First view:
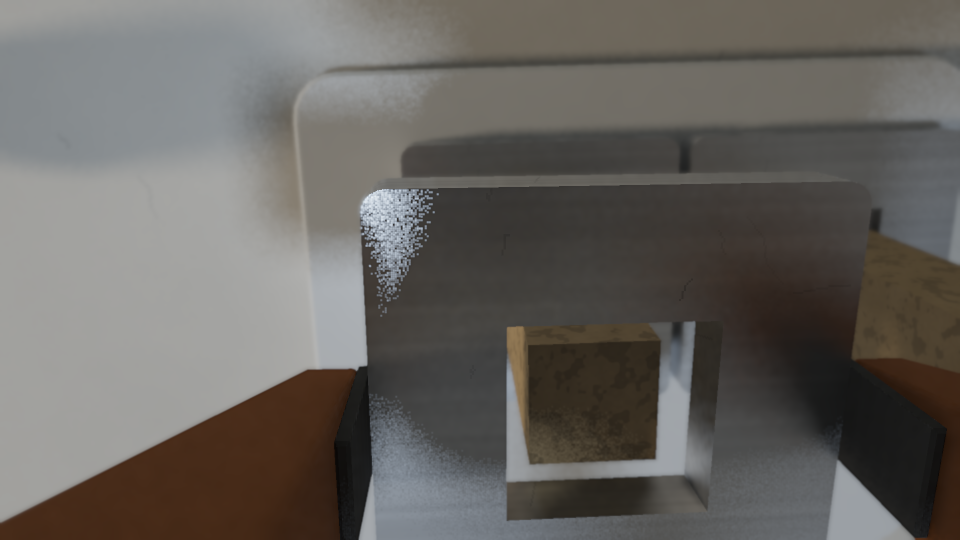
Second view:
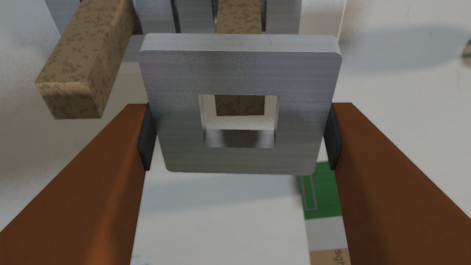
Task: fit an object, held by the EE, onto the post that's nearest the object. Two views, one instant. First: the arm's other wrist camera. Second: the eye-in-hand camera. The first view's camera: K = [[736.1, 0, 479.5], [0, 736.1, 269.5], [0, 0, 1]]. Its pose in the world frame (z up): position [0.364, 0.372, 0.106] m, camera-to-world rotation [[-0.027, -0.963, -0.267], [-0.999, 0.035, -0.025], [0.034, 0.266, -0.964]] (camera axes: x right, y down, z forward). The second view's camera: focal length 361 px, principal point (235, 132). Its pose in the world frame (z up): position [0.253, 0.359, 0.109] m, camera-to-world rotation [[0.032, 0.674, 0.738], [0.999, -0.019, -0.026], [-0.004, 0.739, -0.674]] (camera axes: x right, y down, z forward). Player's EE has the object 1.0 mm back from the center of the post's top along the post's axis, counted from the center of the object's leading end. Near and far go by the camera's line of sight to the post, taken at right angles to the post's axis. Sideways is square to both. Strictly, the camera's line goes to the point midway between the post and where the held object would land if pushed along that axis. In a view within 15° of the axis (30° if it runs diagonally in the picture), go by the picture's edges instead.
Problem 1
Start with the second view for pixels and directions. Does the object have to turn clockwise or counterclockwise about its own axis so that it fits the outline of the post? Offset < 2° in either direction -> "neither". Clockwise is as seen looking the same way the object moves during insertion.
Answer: neither
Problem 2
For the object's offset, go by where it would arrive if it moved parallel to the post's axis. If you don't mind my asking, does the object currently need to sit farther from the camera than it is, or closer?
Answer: closer
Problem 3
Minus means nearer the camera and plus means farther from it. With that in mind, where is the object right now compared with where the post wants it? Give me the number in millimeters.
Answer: +1.9 mm
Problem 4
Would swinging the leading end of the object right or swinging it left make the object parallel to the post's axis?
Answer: Left
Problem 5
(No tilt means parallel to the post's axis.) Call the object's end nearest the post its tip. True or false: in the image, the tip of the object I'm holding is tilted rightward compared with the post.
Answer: True
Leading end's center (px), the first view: (595, 392)
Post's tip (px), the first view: (593, 403)
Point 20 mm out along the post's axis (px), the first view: (634, 502)
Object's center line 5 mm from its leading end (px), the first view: (606, 412)
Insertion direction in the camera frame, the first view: [-0.03, -0.27, 0.96]
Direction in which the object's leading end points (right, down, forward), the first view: [-0.07, -0.26, 0.96]
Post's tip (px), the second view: (239, 98)
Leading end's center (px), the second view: (239, 105)
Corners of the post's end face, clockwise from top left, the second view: (212, 78), (265, 77), (264, 115), (216, 116)
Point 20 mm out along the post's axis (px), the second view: (240, 149)
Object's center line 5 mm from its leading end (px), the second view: (239, 116)
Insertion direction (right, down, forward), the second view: [0.00, -0.74, 0.67]
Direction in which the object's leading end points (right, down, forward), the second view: [0.04, -0.74, 0.67]
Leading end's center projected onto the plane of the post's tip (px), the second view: (239, 102)
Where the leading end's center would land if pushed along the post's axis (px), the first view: (594, 388)
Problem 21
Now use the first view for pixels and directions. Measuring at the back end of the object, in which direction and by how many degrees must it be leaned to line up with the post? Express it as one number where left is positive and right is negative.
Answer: +2°
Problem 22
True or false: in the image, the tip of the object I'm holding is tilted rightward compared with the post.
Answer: False
